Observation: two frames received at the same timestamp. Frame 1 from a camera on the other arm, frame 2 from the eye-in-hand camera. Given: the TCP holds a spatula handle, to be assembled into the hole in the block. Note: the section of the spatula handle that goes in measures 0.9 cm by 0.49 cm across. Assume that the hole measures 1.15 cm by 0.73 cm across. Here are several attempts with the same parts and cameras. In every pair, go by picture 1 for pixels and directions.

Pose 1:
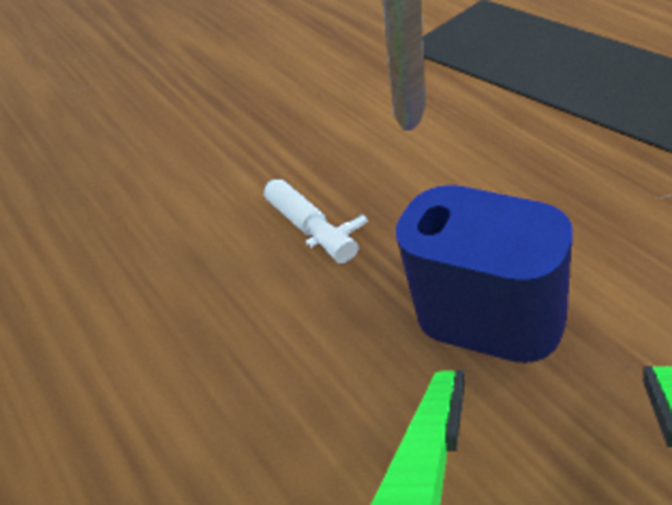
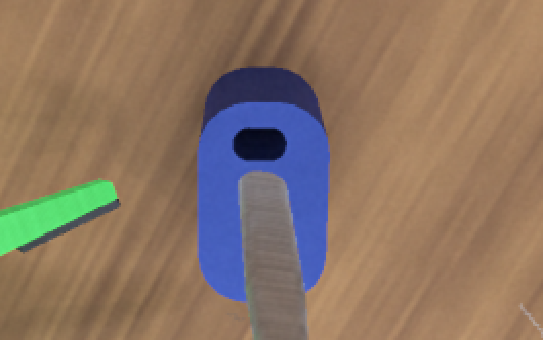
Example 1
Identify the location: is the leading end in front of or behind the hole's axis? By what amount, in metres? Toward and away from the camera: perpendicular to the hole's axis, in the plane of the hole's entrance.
0.0008 m behind
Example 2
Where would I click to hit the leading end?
(410, 124)
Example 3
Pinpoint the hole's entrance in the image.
(434, 220)
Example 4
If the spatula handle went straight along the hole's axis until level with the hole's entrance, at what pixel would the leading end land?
(428, 218)

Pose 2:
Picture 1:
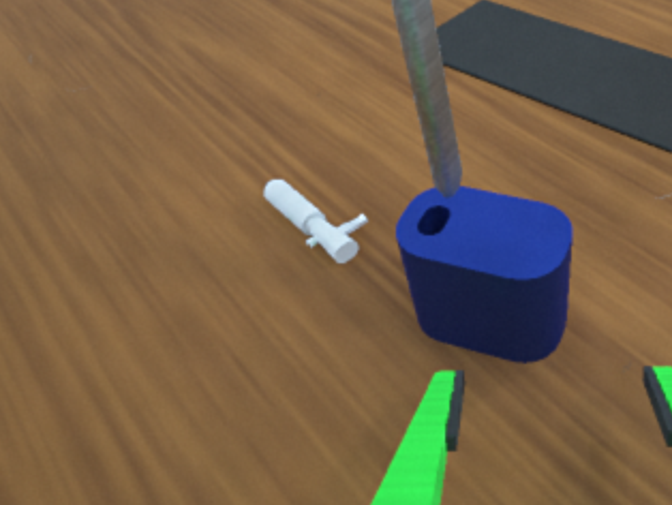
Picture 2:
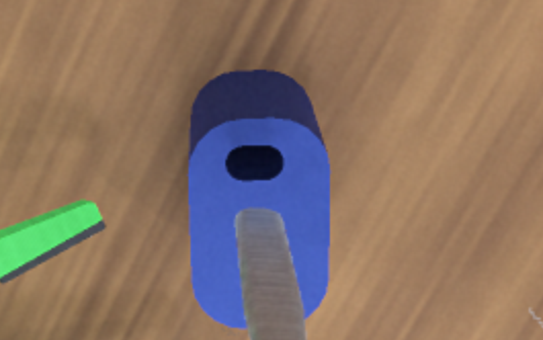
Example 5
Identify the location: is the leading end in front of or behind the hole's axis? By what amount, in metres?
0.0030 m in front
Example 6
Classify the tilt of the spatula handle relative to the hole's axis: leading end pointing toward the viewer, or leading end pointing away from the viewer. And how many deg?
2° toward
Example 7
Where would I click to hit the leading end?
(451, 190)
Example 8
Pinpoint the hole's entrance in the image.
(434, 220)
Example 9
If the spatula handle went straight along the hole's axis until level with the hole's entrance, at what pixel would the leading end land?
(456, 225)

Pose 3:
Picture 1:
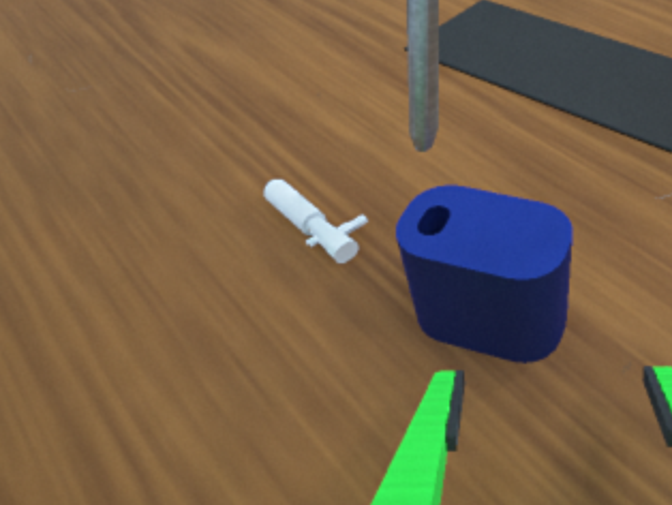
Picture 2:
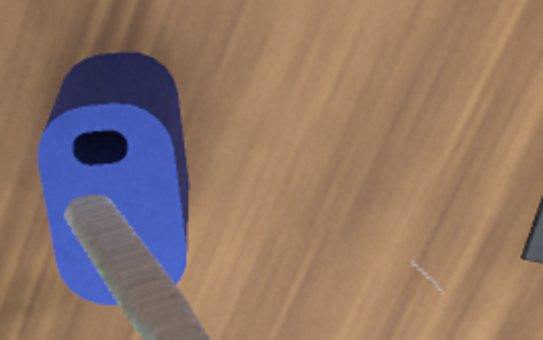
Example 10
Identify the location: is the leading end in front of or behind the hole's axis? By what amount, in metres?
0.0017 m in front
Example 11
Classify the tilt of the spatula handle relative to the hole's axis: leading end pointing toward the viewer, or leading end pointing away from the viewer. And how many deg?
17° toward
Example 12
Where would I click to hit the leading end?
(423, 148)
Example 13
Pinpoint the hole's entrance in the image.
(434, 220)
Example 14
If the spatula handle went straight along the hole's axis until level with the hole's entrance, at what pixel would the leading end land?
(437, 224)

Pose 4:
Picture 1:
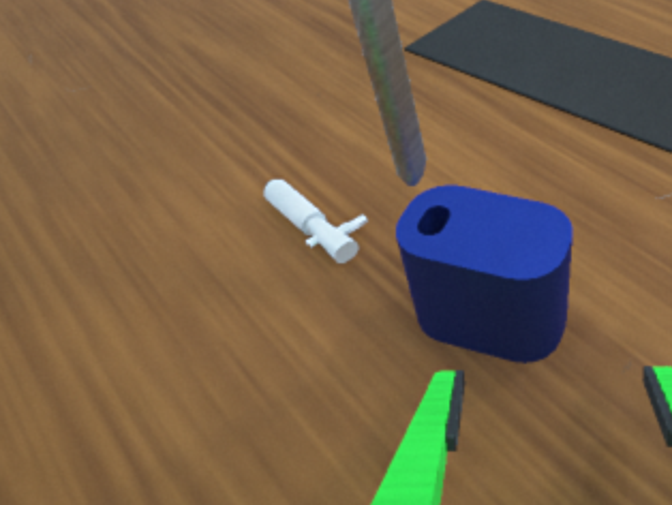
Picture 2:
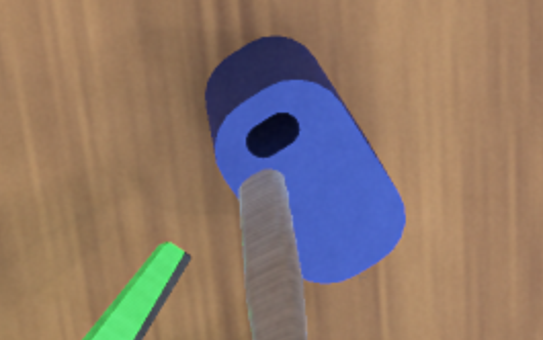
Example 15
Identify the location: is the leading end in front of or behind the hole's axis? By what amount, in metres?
0.0040 m in front
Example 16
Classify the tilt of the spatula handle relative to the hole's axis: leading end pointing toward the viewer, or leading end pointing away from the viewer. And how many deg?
3° away
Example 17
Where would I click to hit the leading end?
(414, 178)
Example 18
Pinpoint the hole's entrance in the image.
(434, 220)
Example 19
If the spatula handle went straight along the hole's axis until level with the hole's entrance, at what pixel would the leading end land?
(425, 232)

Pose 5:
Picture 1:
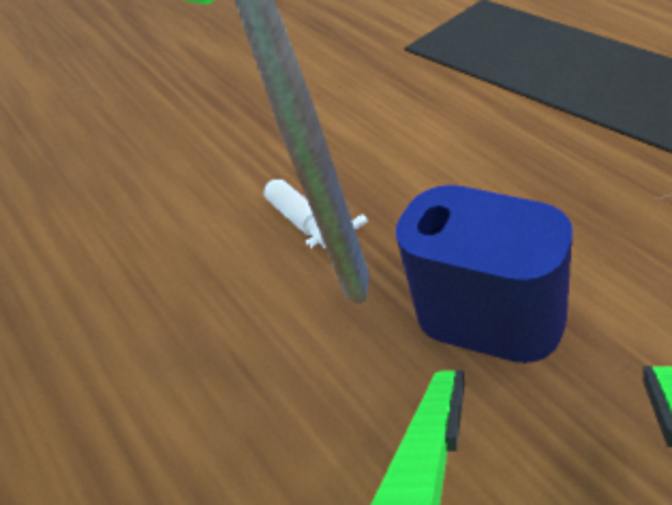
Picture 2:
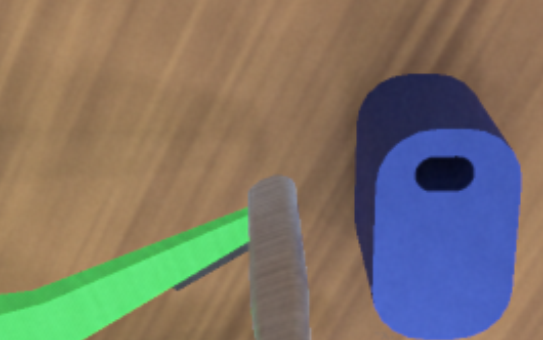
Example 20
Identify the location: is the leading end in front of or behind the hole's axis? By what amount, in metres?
0.0262 m in front
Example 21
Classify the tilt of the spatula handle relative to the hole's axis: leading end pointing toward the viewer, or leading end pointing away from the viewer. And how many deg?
0°
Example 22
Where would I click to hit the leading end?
(360, 294)
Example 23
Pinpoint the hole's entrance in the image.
(434, 220)
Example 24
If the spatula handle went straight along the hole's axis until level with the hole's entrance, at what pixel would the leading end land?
(368, 316)
